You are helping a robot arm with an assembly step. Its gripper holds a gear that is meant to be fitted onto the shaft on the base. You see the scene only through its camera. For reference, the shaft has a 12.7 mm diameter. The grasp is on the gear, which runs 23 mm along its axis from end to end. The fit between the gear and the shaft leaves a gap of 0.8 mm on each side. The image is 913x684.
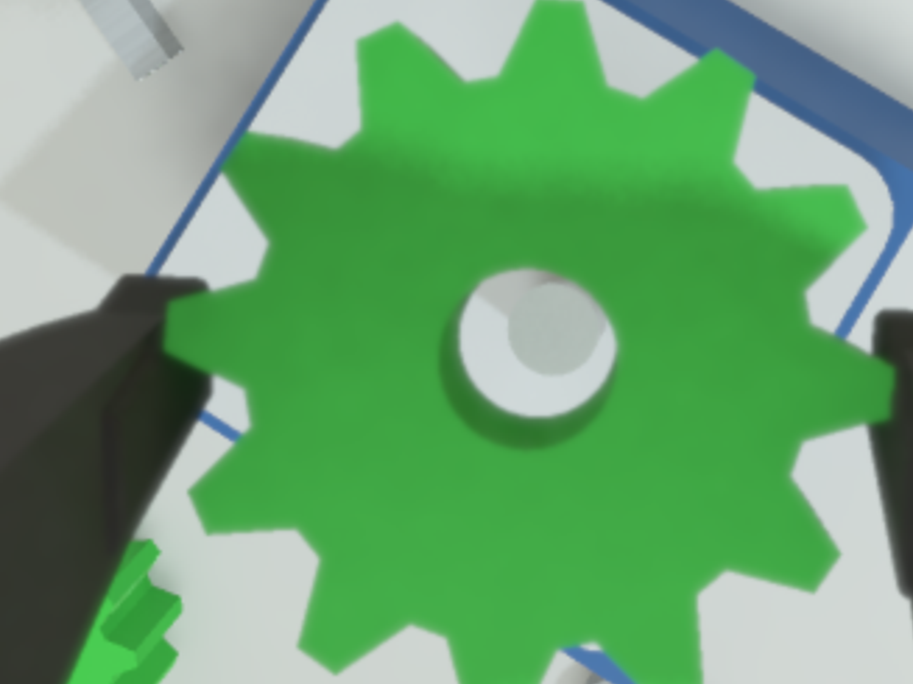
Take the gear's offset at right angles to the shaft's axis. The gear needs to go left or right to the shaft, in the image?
Left
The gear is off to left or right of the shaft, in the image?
Right
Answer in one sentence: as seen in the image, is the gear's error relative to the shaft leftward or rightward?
Its error is rightward.
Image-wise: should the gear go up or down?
Down
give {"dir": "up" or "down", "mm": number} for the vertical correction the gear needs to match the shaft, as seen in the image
{"dir": "down", "mm": 3}
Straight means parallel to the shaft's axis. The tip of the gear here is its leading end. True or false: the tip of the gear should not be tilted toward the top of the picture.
True
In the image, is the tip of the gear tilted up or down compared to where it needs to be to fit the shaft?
up
